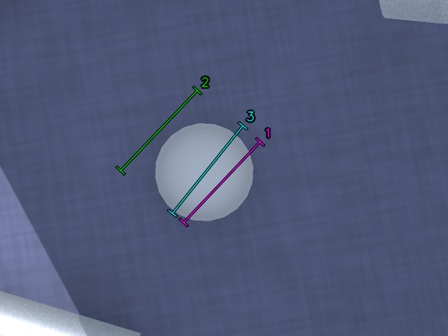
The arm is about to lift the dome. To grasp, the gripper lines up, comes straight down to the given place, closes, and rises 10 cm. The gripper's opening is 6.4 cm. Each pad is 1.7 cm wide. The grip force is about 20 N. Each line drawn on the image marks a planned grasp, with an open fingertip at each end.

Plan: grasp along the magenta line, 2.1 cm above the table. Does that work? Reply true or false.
false
